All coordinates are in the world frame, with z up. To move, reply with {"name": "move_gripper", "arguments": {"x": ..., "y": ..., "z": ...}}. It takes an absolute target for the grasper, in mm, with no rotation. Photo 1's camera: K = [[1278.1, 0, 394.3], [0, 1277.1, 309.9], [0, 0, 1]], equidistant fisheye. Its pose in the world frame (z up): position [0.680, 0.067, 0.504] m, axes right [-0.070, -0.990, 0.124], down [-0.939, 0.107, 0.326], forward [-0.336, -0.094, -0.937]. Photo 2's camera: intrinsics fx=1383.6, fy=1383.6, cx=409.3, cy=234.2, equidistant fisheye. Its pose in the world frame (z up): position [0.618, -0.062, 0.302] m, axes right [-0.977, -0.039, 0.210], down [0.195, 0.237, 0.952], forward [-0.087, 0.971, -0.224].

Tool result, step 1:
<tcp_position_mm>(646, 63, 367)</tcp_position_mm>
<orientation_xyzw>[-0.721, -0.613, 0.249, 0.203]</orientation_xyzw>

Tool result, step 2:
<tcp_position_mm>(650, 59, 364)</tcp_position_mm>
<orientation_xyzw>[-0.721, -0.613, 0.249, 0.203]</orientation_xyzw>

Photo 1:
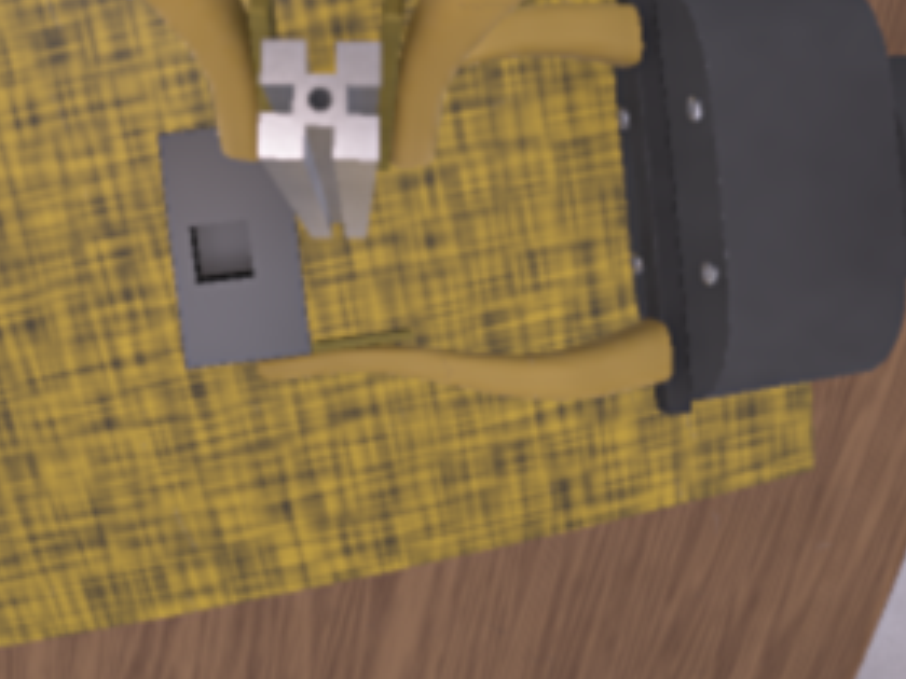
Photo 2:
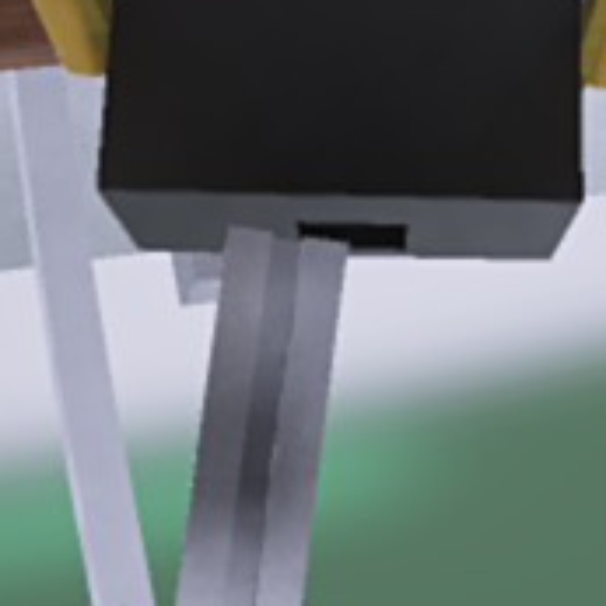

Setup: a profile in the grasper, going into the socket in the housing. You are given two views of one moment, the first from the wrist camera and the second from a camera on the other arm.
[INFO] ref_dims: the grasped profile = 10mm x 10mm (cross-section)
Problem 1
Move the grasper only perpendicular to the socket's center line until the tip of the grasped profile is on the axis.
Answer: {"name": "move_gripper", "arguments": {"x": 645, "y": 82, "z": 365}}

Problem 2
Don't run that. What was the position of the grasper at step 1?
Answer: (646, 63, 367)
